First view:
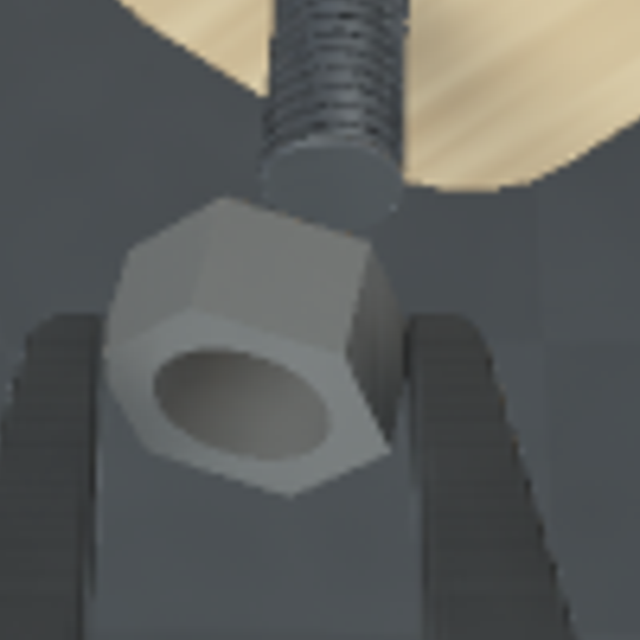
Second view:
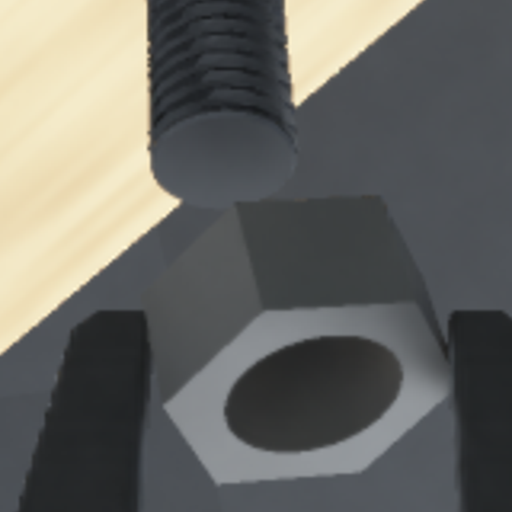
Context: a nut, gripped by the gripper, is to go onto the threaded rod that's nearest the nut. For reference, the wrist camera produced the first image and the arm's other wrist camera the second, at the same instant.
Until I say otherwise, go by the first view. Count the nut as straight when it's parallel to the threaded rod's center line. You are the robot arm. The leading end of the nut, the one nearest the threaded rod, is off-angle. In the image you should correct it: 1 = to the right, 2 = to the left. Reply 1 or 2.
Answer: 2
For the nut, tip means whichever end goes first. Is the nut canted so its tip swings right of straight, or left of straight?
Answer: Right
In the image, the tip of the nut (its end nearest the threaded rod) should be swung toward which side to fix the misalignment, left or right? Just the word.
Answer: left
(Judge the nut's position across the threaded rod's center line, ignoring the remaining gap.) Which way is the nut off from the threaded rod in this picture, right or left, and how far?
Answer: Left, 2.7 mm
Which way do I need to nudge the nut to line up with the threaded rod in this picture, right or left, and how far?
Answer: Right, 2.7 mm
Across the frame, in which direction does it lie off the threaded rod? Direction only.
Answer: left
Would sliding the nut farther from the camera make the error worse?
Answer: No
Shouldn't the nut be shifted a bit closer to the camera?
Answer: No
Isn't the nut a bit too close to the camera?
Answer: Yes
